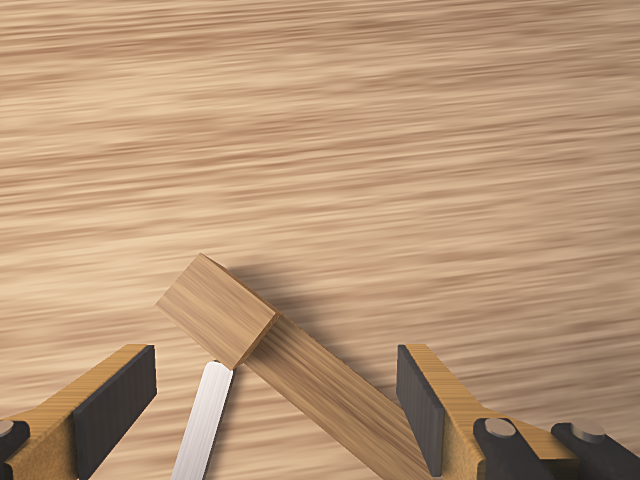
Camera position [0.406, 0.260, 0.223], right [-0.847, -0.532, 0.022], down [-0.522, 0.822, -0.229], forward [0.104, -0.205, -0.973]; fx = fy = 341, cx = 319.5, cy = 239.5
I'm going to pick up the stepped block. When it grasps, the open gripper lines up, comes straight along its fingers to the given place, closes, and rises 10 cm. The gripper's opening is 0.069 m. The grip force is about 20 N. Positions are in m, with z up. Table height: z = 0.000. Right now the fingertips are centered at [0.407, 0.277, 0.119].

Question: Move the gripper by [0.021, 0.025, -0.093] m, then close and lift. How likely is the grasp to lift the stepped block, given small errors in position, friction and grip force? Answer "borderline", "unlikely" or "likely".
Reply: unlikely

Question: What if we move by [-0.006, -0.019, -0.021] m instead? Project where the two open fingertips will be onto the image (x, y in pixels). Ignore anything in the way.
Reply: [229, 323] and [422, 323]

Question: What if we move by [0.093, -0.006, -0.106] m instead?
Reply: [118, 252] and [230, 253]

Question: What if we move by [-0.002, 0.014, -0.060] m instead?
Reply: [200, 381] and [354, 381]
